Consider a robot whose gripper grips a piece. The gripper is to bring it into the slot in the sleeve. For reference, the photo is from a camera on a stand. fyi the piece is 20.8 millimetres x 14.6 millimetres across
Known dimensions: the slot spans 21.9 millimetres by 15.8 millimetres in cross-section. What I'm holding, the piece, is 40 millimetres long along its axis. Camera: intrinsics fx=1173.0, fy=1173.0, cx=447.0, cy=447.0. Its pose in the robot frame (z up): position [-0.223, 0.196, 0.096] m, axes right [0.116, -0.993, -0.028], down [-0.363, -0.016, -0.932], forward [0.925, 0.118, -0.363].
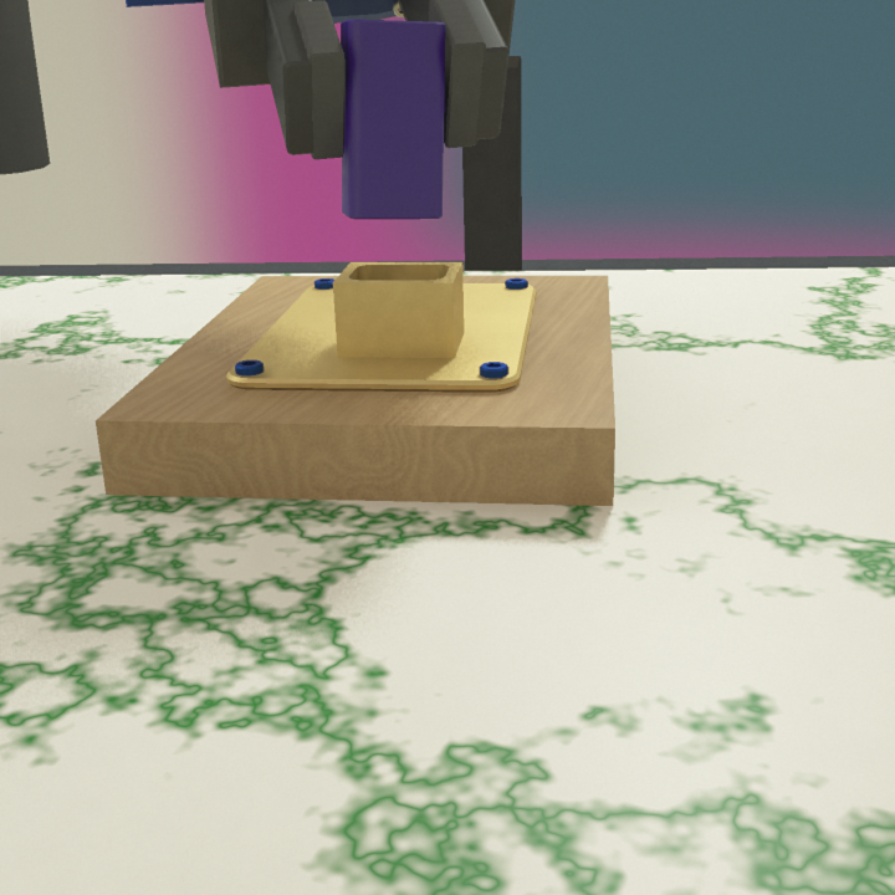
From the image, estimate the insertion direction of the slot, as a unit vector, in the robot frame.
[0.00, 0.00, -1.00]
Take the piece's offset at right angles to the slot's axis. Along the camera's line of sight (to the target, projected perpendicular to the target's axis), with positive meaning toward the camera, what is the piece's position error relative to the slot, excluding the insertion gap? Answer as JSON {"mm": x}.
{"mm": 4.3}
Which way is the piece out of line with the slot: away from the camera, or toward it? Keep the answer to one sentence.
It is out of line toward the camera.
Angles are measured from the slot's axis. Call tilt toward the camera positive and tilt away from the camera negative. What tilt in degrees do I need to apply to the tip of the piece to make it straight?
-4°
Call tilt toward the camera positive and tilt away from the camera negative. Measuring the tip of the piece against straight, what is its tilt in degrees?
+4°
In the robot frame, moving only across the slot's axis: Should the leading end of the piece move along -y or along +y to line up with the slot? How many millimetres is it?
0.5 mm -y
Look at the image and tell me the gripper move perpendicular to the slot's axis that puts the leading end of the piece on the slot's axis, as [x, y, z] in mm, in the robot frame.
[4.4, -0.5, 0.0]
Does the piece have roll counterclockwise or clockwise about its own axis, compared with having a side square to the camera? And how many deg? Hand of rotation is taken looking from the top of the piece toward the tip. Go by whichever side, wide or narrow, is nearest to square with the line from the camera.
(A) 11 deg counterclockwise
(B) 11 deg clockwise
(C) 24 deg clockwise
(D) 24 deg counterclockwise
A
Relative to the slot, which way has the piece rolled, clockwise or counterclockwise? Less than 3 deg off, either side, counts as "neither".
counterclockwise
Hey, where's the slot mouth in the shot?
(399,272)
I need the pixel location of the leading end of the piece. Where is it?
(391,216)
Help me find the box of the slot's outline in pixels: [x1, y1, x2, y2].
[345, 264, 451, 280]
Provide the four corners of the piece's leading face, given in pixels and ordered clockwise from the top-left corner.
(342,213), (428,212), (442,218), (352,219)
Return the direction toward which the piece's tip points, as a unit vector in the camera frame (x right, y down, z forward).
[-0.02, 0.96, 0.29]
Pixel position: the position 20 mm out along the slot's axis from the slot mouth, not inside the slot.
(395,183)
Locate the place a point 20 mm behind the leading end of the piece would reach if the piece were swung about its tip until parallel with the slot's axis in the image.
(387,122)
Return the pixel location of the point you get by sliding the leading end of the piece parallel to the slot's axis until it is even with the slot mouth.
(394,276)
